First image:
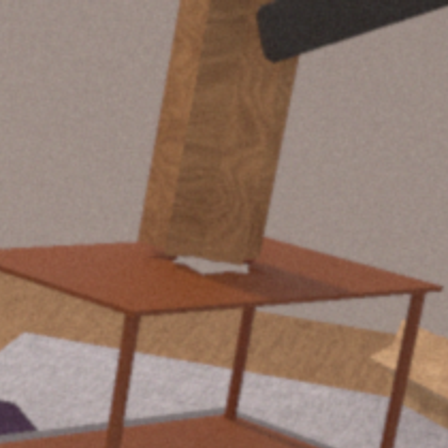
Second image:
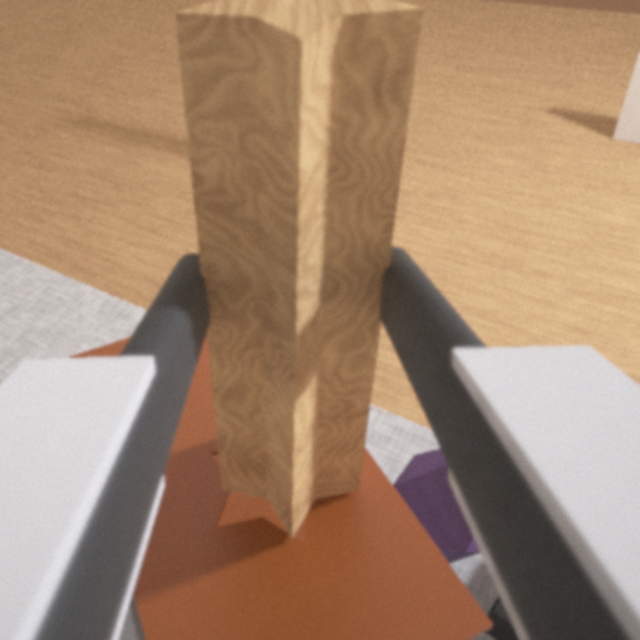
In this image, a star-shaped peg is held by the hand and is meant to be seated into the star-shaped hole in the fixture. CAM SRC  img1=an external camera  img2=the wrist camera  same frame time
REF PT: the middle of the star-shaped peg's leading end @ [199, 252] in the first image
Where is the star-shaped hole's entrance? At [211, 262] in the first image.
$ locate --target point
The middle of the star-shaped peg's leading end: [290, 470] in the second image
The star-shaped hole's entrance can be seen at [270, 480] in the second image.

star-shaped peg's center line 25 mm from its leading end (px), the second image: [290, 421]
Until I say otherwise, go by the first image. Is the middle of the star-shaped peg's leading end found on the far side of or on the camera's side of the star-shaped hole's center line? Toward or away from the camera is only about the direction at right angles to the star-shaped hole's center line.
far side
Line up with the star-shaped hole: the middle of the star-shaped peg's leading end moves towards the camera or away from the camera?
towards
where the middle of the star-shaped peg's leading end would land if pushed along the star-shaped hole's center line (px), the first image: [198, 258]
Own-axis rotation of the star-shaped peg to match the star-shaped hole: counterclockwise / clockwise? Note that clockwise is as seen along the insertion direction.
counterclockwise
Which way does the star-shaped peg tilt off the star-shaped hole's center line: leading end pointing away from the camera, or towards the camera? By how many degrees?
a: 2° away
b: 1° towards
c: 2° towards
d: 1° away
c
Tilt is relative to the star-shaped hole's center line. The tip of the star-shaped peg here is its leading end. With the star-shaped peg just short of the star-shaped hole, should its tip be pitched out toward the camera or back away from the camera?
Back away from the camera
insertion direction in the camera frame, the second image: [0.04, 0.83, 0.56]
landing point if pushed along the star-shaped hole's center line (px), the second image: [290, 473]
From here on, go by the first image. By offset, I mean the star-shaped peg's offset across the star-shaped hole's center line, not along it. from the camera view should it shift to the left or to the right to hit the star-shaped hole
to the right
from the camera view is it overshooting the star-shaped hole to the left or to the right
to the left
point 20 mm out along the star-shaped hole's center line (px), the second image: [268, 440]
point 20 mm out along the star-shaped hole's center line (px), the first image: [220, 205]
